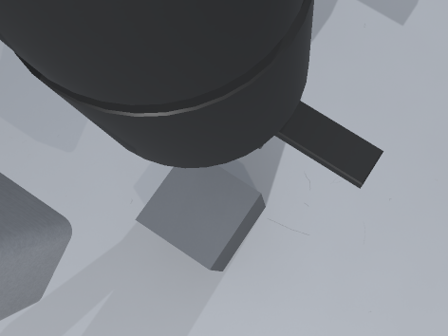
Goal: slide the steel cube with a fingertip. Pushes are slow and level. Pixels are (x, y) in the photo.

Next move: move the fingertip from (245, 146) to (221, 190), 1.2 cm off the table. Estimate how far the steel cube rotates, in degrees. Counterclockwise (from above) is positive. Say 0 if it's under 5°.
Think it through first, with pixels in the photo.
In the photo, it goes mostly down.
The center of mass is at (206, 212).
The push's line passes through the center of mass.
Pushing down, through the center of mass, slides it with almost no turn.
Answer: 0
